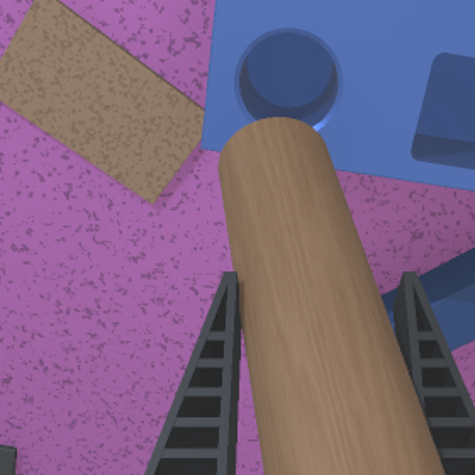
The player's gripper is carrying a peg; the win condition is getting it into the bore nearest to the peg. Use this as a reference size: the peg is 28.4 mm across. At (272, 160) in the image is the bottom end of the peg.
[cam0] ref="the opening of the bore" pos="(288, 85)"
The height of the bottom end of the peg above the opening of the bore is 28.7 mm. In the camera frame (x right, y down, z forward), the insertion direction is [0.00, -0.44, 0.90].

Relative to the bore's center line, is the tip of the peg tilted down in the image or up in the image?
Up
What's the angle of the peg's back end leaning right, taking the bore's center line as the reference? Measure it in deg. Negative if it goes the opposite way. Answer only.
10
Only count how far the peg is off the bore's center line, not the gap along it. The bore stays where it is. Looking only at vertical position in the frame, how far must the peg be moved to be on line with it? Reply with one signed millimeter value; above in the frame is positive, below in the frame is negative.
+13.3 mm
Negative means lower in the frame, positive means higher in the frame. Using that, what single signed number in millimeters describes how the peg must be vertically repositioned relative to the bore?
+13.3 mm
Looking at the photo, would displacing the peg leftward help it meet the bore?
No
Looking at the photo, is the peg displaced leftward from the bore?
Yes
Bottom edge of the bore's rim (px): (288, 134)
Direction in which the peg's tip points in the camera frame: [-0.17, -0.69, 0.70]
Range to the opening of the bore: 19.5 cm
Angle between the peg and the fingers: 20°
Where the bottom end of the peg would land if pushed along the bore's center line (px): (276, 130)
